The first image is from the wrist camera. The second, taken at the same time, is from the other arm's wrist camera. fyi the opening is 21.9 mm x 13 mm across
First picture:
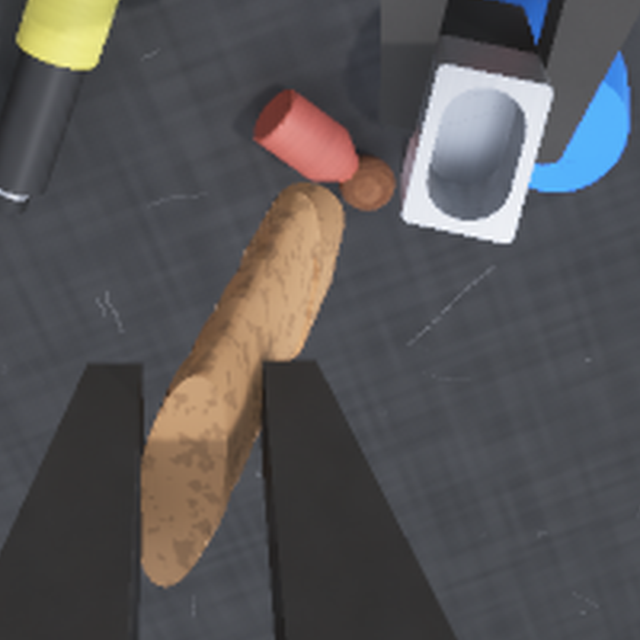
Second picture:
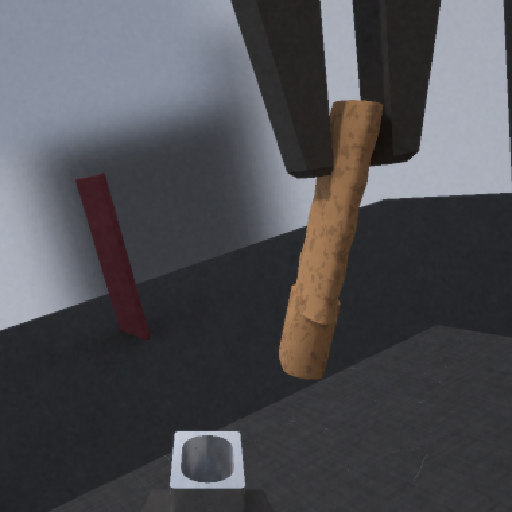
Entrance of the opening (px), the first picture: (476, 155)
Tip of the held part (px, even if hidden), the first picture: (303, 241)
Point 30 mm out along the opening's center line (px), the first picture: (488, 235)
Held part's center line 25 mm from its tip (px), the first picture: (261, 323)
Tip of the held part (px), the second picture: (299, 365)
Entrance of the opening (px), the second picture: (207, 457)
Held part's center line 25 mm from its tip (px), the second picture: (321, 267)
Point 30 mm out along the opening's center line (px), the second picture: (207, 345)
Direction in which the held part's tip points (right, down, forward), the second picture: [-0.14, 0.92, 0.37]
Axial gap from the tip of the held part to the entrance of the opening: 20 mm
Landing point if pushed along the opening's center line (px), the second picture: (295, 435)
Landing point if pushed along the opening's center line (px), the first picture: (311, 188)
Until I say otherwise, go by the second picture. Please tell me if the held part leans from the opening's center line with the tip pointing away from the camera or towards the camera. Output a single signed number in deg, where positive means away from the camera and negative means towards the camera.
-4
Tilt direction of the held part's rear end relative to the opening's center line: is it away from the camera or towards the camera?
Away
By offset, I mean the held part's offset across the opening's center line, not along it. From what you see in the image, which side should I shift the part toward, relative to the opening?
The left
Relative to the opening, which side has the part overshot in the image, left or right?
Right
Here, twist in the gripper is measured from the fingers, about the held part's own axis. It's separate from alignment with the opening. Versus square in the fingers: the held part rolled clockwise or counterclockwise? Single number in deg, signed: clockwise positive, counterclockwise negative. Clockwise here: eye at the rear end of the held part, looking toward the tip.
11
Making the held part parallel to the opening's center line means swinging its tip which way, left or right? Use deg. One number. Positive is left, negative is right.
-8
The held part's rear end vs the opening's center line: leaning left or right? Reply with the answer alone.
Right
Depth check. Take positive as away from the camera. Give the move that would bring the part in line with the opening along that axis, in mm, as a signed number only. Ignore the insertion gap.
-13
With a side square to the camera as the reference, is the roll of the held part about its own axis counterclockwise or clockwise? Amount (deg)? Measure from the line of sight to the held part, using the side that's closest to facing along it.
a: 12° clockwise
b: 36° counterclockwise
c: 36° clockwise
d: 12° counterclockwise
d
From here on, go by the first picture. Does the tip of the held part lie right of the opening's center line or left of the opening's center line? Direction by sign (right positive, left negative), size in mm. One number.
-25
